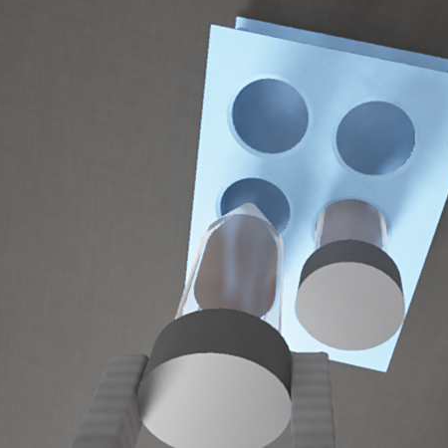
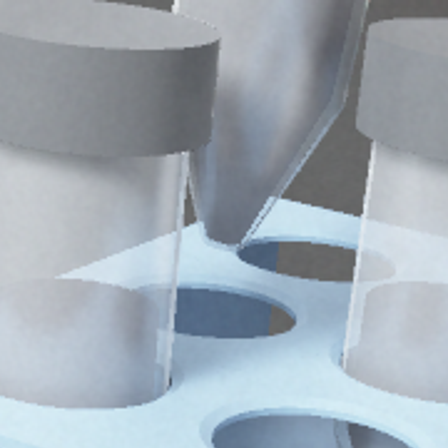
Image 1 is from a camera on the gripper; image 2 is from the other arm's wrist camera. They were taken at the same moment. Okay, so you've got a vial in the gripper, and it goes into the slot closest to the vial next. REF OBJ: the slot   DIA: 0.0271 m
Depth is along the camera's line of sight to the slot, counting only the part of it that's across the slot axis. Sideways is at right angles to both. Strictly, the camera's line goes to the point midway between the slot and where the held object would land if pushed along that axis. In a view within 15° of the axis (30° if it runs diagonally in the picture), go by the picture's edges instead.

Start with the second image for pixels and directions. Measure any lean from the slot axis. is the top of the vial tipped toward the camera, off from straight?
yes
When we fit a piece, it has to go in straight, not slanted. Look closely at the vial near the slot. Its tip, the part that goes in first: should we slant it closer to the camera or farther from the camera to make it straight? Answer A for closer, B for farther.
A
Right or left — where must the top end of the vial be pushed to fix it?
It must be pushed to the left.
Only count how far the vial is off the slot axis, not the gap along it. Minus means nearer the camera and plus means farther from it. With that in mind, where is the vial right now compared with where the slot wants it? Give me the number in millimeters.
+4.4 mm
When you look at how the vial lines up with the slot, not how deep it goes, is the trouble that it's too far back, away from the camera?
Yes
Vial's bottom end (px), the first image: (248,210)
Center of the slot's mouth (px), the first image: (254,211)
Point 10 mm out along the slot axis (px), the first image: (248,224)
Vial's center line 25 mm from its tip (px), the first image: (241,252)
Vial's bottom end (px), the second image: (222,242)
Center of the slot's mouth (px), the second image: (207,304)
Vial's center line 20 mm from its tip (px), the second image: (249,109)
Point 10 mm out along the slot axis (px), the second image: (214,237)
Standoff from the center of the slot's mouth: 8.3 mm
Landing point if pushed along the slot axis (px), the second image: (217,296)
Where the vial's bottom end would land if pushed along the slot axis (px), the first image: (253,200)
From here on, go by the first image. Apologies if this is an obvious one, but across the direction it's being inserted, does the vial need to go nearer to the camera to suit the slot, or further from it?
further
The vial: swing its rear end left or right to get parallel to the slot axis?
Left
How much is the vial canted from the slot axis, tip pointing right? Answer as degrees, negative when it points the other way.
-8
